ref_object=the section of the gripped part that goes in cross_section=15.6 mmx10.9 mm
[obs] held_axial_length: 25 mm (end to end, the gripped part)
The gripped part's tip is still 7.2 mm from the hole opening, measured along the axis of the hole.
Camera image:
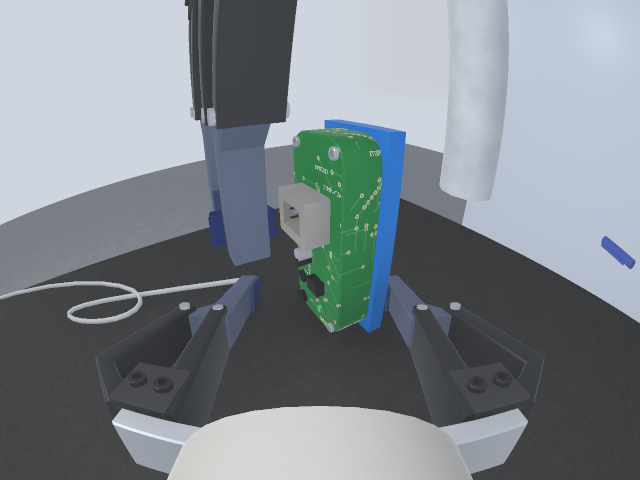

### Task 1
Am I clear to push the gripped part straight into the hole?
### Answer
Not yet. Tilt the gripped part's tail end 5° toward the bottom of the picture and 10° nearer to the camera, pivoting on its tip. Roll it 16° clockwise, as seen from its tail end. Move the gripped part 1.0 mm toward the bottom of the picture and 2.2 mm nearer to the camera. Then push it straight in.
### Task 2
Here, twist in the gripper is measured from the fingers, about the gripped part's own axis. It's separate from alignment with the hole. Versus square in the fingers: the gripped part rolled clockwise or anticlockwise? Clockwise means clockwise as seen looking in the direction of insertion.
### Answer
anticlockwise
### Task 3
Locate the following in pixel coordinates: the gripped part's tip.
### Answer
(272, 219)
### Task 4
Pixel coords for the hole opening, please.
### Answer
(291, 217)
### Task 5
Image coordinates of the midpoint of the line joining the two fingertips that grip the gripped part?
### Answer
(239, 237)
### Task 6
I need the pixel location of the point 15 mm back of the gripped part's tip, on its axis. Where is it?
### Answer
(236, 225)
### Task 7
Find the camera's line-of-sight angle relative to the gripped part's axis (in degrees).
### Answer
82°
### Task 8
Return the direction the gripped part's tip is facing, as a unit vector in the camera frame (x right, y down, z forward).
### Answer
[0.94, -0.16, 0.29]
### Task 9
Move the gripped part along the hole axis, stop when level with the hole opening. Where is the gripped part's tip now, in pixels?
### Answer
(288, 215)
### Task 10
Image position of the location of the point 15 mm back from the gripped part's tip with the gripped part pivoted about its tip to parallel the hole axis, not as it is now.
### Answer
(237, 228)
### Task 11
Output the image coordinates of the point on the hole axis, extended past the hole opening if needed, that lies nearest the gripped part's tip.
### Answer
(274, 221)
